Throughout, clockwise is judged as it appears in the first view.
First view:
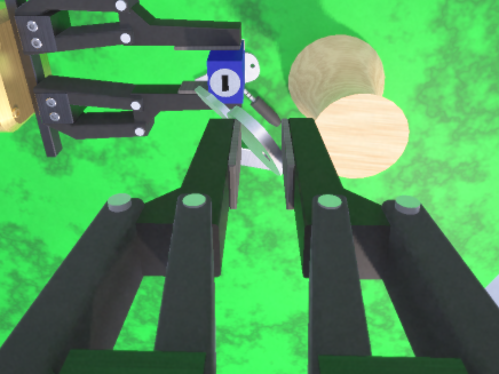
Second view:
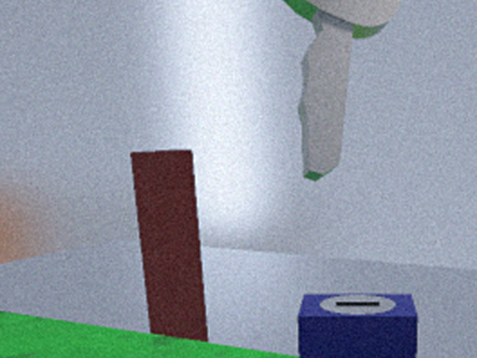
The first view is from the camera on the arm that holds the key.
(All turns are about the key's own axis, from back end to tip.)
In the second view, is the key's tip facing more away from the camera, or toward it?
toward
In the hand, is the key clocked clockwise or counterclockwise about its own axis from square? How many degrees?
counterclockwise, 25 deg
